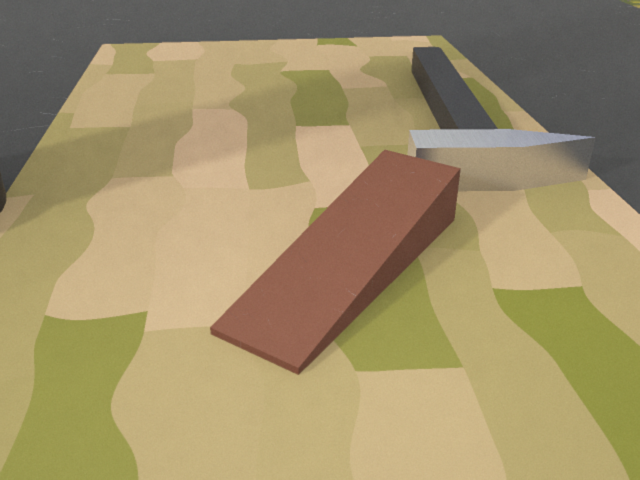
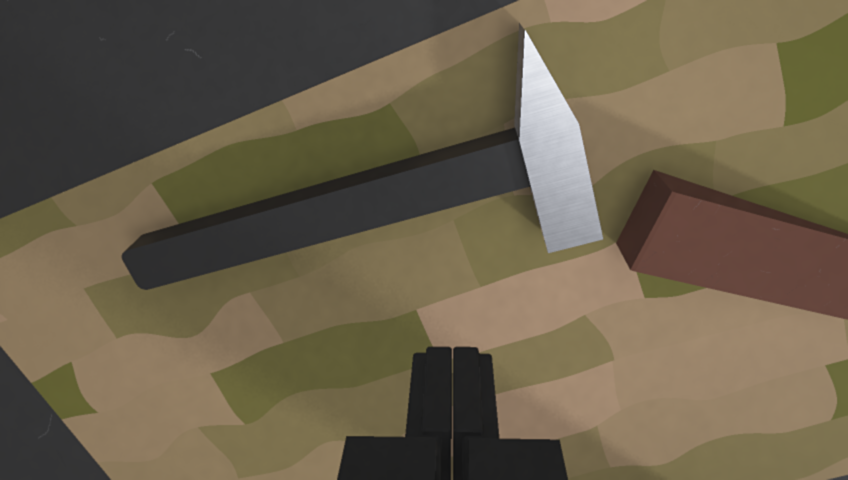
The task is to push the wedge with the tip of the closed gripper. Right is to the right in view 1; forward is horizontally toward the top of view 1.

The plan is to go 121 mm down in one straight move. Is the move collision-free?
No
